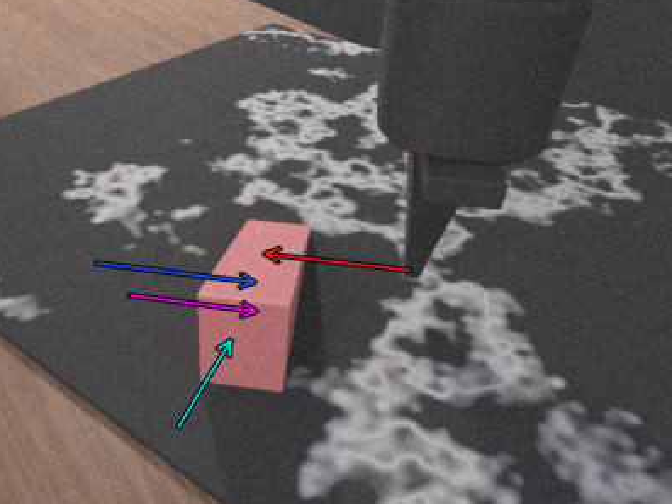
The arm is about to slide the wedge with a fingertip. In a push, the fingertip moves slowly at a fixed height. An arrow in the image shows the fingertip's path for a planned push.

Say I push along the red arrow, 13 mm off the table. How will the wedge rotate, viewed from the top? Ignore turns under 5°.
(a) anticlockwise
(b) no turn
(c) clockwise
a
